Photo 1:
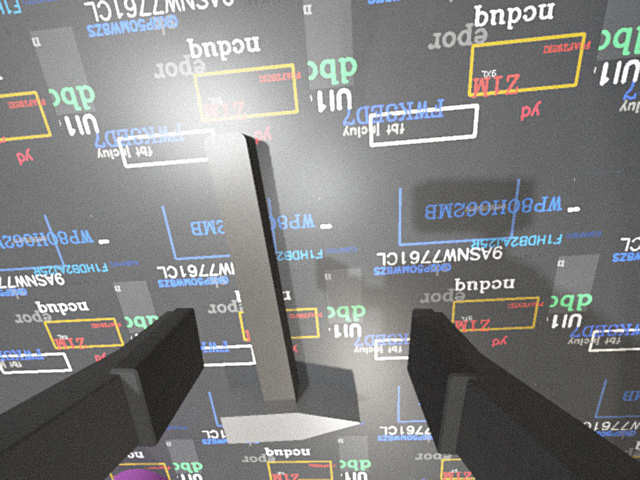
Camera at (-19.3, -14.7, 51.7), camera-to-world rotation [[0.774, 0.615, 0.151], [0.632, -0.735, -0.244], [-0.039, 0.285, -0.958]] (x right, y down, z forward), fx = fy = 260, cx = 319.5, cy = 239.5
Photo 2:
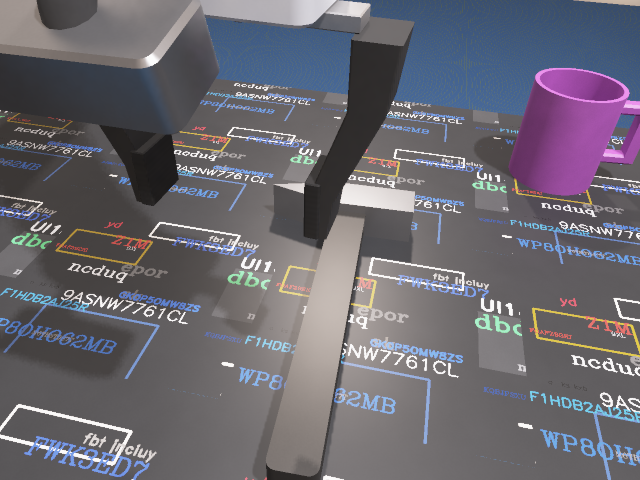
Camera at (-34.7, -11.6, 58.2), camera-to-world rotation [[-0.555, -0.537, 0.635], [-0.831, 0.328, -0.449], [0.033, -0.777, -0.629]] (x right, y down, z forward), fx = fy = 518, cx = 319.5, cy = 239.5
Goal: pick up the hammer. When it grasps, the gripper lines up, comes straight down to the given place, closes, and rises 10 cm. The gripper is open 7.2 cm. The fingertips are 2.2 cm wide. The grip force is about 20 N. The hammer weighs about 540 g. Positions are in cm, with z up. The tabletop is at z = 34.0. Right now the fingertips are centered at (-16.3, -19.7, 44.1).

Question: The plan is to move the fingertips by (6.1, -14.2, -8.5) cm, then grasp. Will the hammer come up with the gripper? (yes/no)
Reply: no

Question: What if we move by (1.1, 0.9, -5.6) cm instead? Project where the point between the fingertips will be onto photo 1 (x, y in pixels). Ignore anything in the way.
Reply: (339, 273)

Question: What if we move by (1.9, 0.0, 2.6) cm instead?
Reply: (350, 444)

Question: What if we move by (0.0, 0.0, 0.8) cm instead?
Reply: (300, 355)

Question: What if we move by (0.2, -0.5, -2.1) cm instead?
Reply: (303, 316)
